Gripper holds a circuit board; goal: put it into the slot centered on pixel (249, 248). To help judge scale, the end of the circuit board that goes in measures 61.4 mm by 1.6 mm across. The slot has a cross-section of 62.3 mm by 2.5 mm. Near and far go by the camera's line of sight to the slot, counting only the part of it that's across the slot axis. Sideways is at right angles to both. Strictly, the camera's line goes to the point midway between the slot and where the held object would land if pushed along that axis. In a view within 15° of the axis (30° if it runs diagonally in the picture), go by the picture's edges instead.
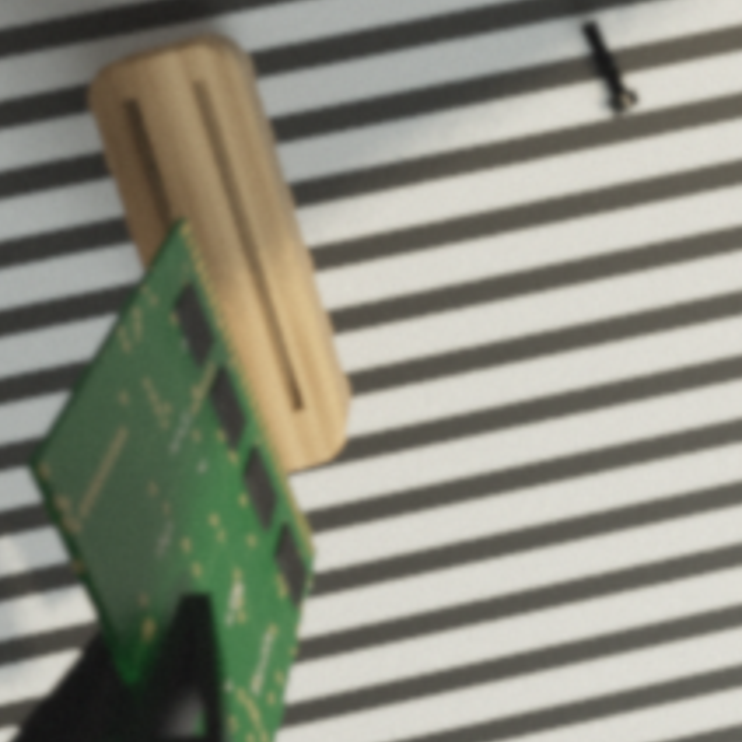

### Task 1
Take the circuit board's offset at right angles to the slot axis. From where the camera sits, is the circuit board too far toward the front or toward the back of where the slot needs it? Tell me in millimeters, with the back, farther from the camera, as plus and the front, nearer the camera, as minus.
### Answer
+11 mm

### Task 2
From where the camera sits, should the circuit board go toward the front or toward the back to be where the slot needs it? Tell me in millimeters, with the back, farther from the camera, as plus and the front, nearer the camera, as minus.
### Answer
-11 mm

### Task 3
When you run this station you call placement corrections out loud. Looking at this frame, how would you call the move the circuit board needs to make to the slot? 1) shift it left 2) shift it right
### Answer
1

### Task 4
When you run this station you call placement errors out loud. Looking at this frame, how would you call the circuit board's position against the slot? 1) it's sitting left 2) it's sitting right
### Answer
2

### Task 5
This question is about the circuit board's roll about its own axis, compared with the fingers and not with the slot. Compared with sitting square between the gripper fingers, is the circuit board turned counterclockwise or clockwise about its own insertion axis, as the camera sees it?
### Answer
Counterclockwise

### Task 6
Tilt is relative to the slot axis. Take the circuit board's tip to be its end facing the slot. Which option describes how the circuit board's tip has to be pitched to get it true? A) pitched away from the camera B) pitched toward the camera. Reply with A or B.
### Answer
A

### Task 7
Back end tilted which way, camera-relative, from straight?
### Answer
Away from the camera.

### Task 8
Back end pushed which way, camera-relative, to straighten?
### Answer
Toward the camera.
